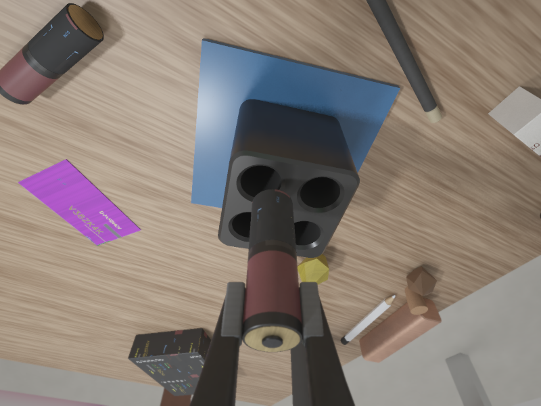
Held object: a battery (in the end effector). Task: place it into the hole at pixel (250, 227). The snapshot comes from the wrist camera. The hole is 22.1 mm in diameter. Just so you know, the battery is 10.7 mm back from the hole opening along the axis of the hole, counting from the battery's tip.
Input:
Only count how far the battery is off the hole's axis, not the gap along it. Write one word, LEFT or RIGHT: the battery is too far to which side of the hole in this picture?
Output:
RIGHT
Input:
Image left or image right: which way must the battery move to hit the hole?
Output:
Image left
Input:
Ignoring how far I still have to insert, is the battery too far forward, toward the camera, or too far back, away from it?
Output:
It's too far forward.
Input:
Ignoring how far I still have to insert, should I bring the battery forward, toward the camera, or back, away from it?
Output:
I should bring it back.
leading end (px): [272, 204]
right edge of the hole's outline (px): [268, 228]
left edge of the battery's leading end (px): [252, 203]
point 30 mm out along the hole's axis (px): [246, 268]
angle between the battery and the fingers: 0.0°
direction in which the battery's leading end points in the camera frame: [0.00, -0.66, 0.75]
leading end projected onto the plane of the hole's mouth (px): [272, 191]
